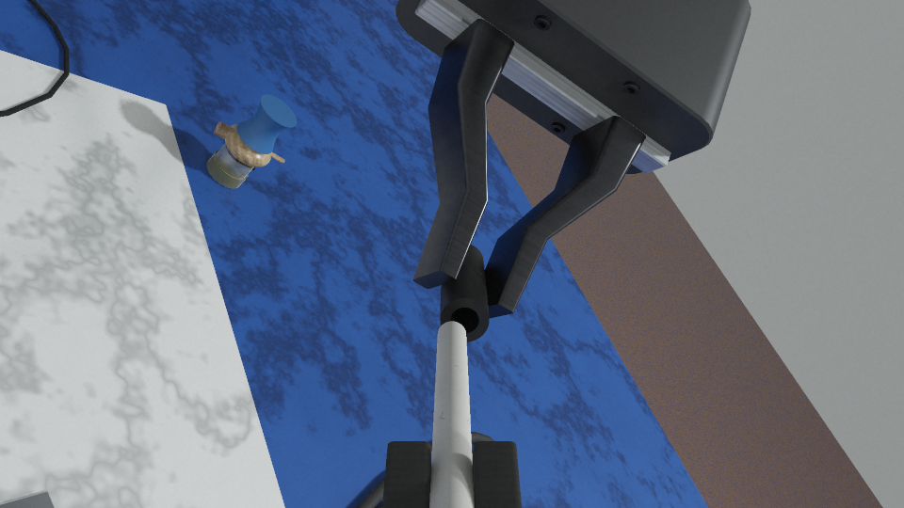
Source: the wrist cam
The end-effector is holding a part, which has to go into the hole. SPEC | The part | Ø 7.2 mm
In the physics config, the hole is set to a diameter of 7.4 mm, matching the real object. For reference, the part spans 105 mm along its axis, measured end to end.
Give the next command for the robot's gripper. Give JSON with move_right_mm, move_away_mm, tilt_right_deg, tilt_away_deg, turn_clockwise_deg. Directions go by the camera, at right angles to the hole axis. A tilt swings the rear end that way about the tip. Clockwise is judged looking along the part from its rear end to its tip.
{"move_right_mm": 3.3, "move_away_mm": -0.6, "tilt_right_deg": 0, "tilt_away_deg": 7, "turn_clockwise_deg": 0}
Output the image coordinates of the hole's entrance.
[464, 320]
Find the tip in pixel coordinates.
[451, 334]
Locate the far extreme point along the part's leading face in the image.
[452, 348]
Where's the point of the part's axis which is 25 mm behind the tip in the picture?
[451, 374]
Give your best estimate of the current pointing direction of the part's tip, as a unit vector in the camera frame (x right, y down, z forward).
[0.00, -0.25, 0.97]
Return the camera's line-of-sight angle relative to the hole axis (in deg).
26.4
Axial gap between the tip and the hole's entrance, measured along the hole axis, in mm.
6.6 mm
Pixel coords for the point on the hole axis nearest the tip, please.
[465, 332]
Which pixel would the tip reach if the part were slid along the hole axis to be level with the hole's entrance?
[451, 322]
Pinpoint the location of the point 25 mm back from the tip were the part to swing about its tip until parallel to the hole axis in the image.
[451, 386]
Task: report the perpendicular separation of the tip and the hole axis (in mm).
3.3
